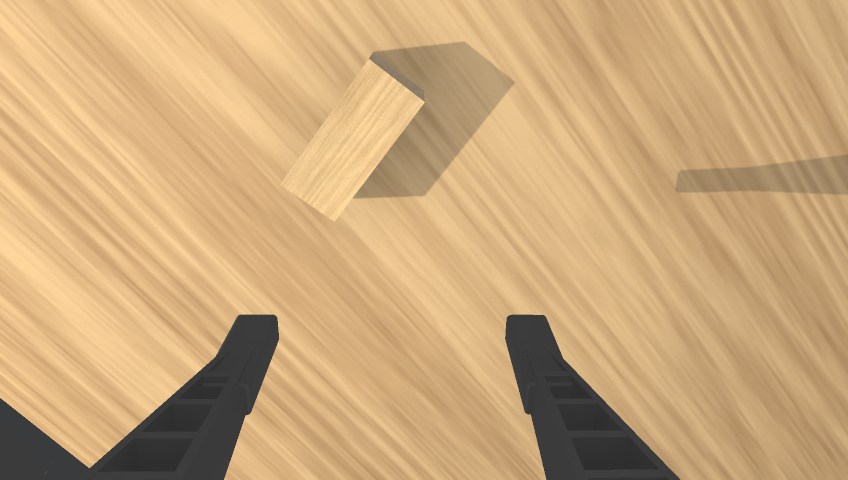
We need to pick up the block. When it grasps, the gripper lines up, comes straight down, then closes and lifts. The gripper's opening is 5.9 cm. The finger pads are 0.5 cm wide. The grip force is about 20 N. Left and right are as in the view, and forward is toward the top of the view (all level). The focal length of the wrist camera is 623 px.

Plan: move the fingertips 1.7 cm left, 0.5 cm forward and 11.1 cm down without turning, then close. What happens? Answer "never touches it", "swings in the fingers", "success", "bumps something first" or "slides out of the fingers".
slides out of the fingers
